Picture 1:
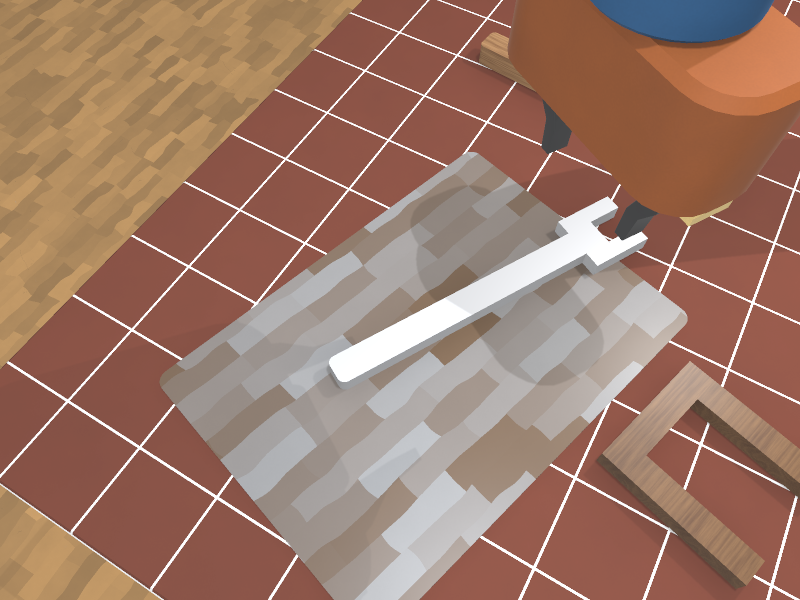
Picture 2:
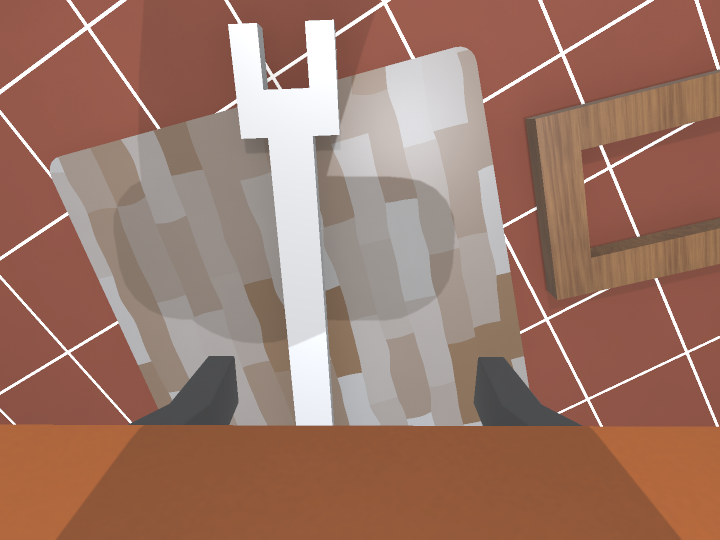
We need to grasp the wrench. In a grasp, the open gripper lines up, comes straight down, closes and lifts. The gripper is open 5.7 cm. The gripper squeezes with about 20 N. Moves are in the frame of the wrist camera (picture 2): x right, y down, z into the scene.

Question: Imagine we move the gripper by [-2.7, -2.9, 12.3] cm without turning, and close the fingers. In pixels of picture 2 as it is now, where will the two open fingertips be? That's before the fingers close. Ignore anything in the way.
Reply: [248, 264] and [361, 264]

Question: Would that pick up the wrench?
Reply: Yes

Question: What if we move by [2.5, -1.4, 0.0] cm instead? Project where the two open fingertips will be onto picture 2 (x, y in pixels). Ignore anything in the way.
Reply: [340, 322] and [579, 323]

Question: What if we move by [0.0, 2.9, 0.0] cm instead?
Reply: [236, 502] and [475, 502]

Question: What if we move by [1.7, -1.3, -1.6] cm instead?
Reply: [296, 335] and [576, 336]

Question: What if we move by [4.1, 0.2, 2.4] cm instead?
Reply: [399, 366] and [595, 367]

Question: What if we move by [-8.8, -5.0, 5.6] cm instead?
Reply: [31, 204] and [191, 205]

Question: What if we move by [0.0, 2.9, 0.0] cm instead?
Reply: [236, 502] and [475, 503]

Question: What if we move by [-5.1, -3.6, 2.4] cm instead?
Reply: [83, 235] and [280, 236]
